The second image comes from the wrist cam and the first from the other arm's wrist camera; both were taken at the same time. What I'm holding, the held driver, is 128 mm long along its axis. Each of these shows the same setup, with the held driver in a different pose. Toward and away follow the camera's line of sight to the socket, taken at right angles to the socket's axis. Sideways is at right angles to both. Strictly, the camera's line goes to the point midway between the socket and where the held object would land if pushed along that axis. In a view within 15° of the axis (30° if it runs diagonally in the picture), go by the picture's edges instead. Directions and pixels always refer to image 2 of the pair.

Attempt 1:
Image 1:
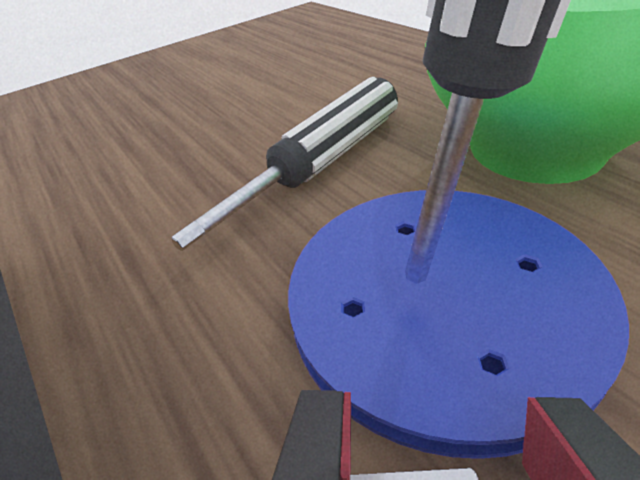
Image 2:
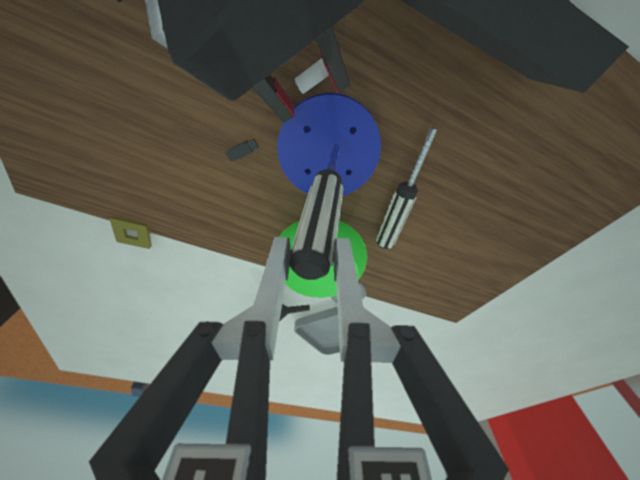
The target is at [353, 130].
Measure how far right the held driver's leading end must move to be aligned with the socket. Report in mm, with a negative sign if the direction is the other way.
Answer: 16
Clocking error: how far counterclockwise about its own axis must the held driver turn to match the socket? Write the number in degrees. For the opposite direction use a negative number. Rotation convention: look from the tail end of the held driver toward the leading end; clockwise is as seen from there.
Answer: 0.0
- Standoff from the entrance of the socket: 9 mm

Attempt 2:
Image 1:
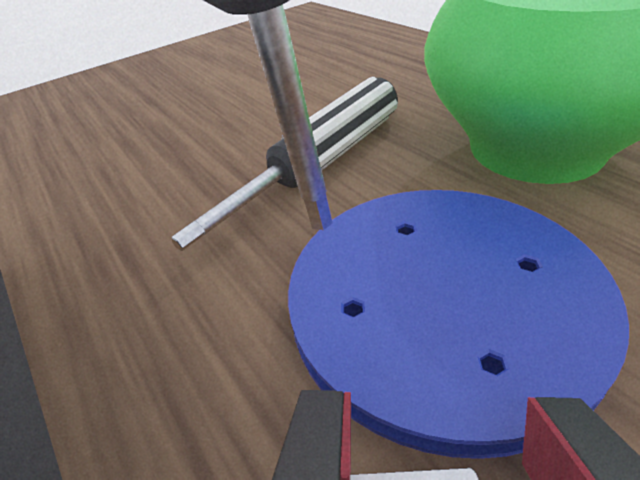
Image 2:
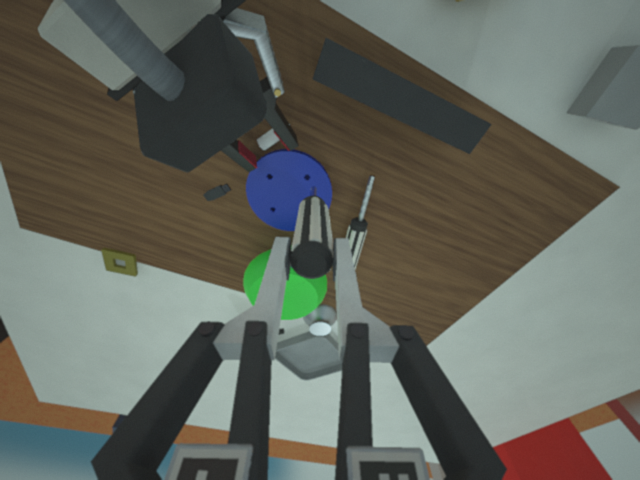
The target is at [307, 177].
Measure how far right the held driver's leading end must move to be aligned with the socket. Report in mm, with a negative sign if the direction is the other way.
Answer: -7
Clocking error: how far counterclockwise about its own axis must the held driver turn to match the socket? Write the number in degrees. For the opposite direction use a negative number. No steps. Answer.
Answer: -12.2
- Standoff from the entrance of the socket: 28 mm

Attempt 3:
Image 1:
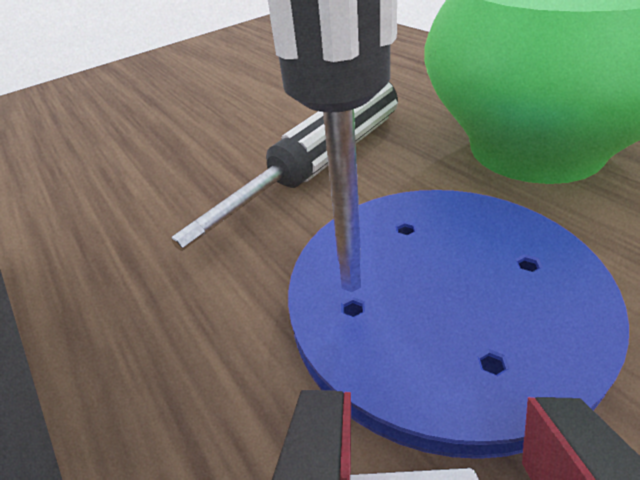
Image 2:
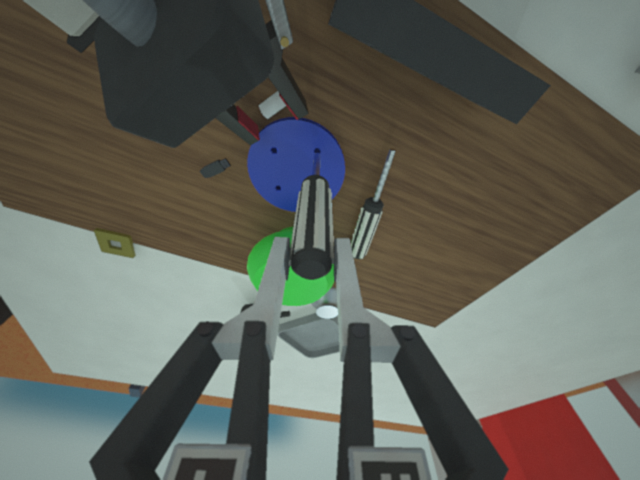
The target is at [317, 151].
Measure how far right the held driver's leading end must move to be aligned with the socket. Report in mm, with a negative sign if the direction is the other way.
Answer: 0
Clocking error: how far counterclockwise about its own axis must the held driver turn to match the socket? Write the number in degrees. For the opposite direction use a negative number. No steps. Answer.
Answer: 0.0
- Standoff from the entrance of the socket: 9 mm

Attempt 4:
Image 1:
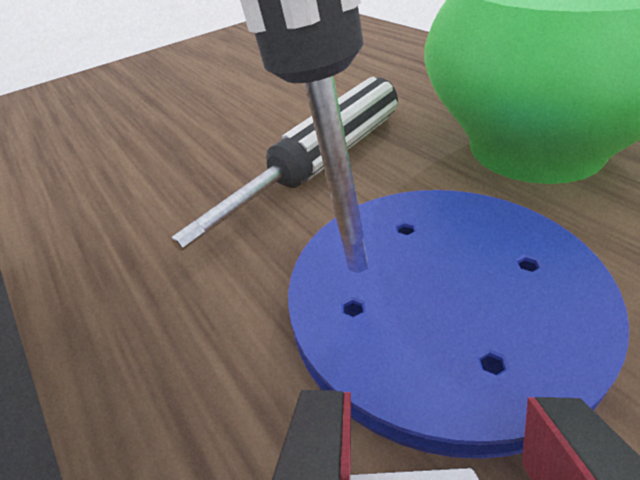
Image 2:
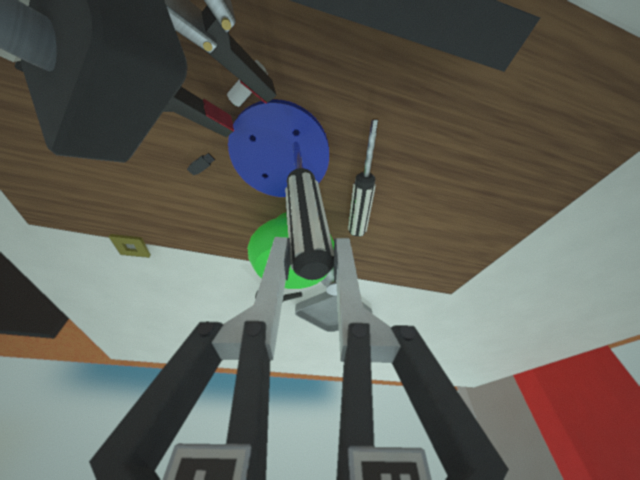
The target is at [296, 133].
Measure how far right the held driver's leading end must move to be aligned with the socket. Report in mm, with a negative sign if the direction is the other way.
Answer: -1
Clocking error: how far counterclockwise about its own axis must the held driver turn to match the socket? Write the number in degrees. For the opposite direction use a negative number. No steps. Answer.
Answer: 5.1
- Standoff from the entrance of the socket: 12 mm

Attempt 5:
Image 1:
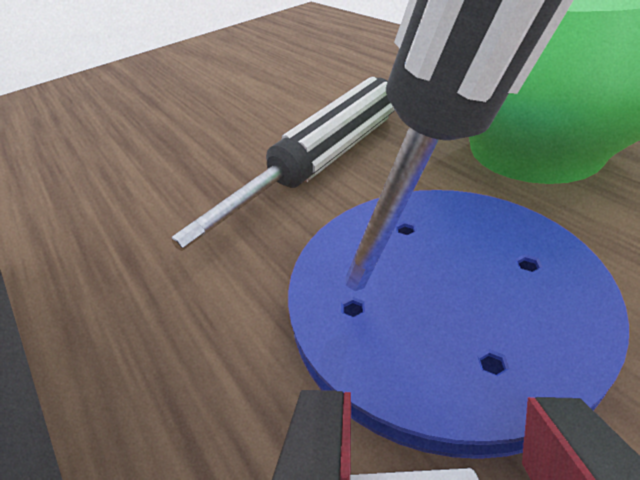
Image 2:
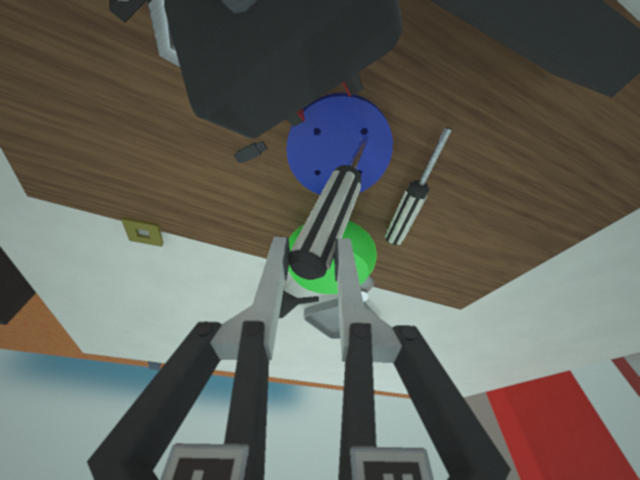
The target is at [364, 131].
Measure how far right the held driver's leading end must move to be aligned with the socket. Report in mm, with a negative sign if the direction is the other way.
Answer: 1
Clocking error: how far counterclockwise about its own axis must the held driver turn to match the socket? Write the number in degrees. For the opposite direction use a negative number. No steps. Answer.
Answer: 1.1
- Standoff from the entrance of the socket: 8 mm

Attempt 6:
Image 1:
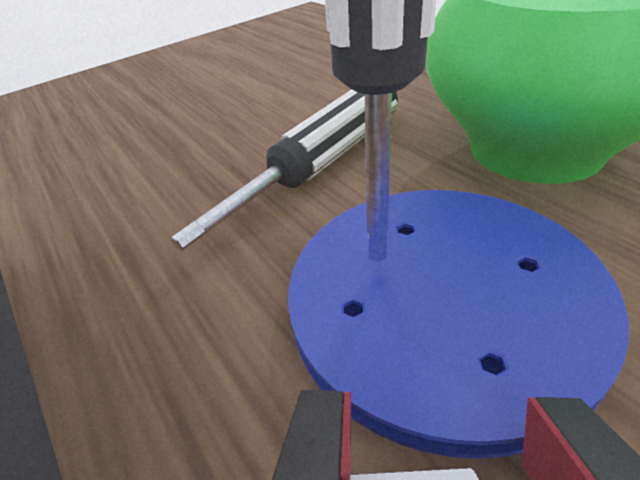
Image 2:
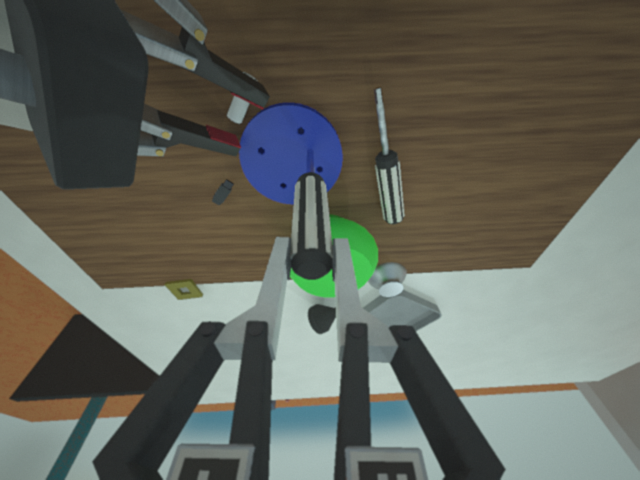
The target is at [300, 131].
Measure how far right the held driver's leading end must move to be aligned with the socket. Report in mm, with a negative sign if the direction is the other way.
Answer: -7
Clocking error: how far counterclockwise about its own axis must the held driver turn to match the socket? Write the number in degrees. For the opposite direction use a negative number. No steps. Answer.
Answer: 2.3
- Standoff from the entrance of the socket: 5 mm
